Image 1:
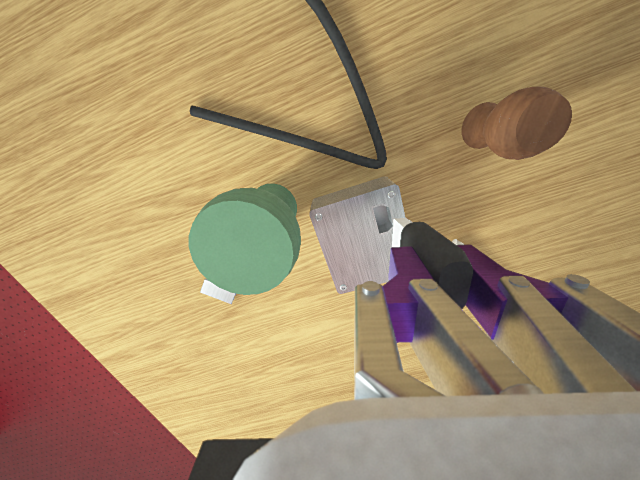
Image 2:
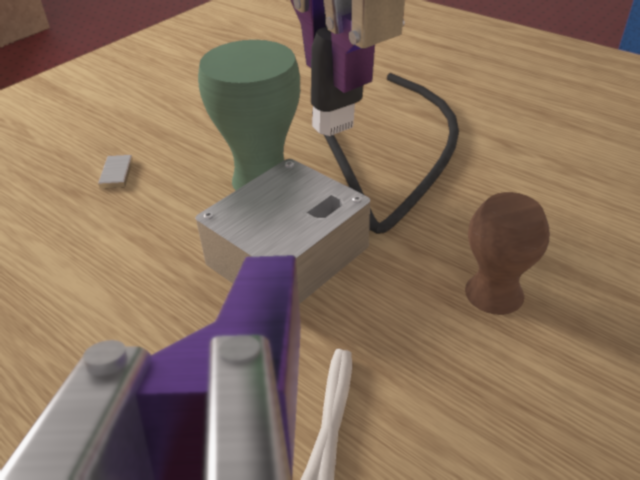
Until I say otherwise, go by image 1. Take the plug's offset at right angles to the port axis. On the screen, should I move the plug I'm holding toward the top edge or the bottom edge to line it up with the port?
bottom
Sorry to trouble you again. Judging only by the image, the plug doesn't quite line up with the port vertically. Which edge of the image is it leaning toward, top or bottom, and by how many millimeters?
Top, 6.1 mm
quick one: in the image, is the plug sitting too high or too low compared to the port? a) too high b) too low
a
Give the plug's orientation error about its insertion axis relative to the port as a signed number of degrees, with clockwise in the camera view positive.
16°
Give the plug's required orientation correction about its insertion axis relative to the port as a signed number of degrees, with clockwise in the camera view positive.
-16°
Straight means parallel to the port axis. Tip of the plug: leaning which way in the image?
Left
